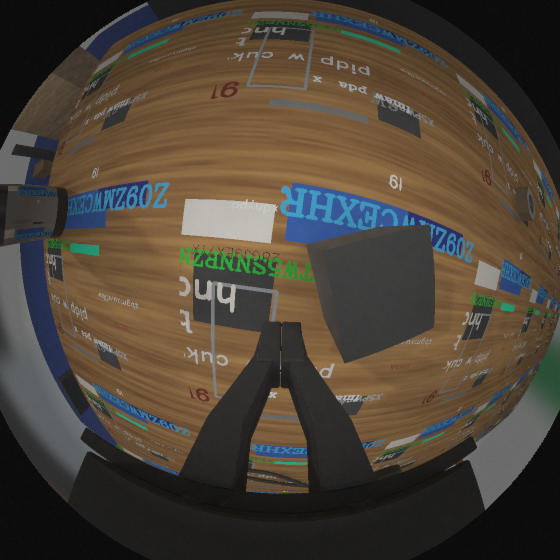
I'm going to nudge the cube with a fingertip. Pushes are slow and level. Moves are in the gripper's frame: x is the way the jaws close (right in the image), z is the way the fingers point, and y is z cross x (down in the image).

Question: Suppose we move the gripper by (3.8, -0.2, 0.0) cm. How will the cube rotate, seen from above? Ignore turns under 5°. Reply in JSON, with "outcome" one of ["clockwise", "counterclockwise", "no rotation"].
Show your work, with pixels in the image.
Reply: The push goes from (281, 336) to (356, 332).
In the image, it goes mostly right.
The center of mass is at (368, 282). Projected to the push's height, it's at (372, 284).
The push's line passes below the center of mass.
Pushing right, below the center of mass, turns it counterclockwise.
Answer: {"outcome": "counterclockwise"}

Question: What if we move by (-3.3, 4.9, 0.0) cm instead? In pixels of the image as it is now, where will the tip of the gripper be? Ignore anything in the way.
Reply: (231, 386)

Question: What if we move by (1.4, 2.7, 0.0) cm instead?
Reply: (305, 370)
